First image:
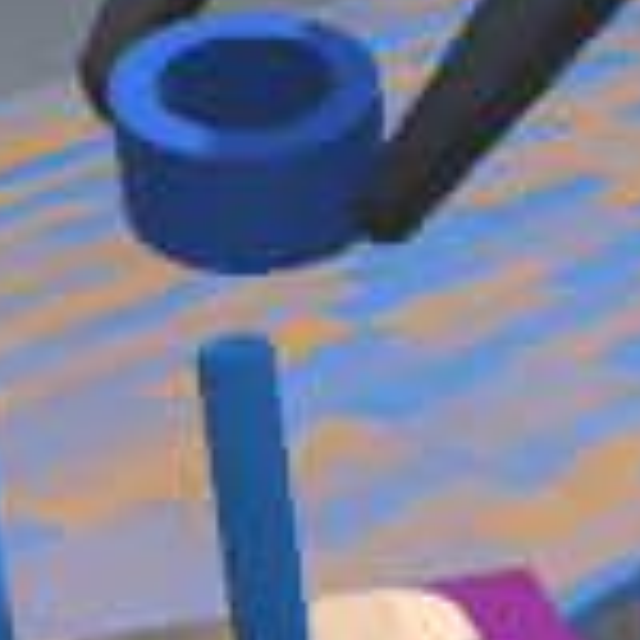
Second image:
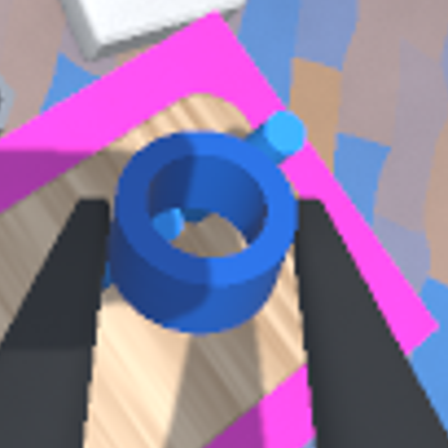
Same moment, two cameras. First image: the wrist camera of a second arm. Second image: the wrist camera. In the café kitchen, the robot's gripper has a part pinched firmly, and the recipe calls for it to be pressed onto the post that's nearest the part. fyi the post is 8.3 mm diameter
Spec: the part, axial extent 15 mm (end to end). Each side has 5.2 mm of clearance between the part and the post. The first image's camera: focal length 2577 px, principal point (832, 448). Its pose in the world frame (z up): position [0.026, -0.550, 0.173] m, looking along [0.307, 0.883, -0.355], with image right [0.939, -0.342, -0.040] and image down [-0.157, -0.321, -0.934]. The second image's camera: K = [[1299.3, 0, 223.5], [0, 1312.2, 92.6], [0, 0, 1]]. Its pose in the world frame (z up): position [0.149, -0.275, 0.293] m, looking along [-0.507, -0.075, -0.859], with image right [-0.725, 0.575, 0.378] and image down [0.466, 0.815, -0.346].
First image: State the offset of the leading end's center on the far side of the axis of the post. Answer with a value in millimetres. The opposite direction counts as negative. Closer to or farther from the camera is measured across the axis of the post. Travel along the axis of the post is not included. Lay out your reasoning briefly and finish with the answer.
The first image: leading end at (256, 198), post at (233, 345)
The second image: leading end at (193, 256), post at (160, 219)
Let g be the gap along the axis, d the offset away from the first image's camera, and s the offset to the right in the first image
s ≈ 4.4 mm
In the first image it looks 15.6 mm out along the axis: 0.95 g + 0.3 d = 15.6
In the second image it looks 7.9 mm across the axis (down is positive): 0.99 d - 0.16 s = 7.9
Solving: g = 13.7 mm, d = 8.7 mm
Final answer: +8.7
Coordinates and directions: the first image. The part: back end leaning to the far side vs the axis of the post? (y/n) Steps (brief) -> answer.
If it were straight, the part would be seen about 76° from end-on
It's seen about 55° from end-on
Its back end leans 76 - 55 = 21° to the near side, so its leading end points to the far side
Final answer: No
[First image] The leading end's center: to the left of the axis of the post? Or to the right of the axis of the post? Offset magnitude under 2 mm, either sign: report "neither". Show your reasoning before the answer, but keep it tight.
Leading end at (256, 198), post at (233, 345)
Gap along the axis ≈ 13.6 mm
Pushed straight on, it lands at (271, 317)
Its miss has a component of 41.0 px right
Scale that way ≈ 9.38 px/mm
Offset = 41.0 / 9.38 = 4.4 mm
Final answer: Right
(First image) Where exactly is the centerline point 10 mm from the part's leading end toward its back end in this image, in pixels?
(249, 121)
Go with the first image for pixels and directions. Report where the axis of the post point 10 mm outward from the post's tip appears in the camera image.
(222, 256)
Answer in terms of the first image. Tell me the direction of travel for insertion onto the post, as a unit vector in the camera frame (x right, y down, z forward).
[0.04, 0.93, 0.36]
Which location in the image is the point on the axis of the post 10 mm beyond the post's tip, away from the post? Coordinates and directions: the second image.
(180, 203)
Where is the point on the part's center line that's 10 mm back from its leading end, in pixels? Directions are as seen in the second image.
(202, 222)
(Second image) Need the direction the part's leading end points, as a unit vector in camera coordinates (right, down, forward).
[-0.16, 0.62, 0.77]
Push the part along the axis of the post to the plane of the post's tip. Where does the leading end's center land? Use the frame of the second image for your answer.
(164, 275)
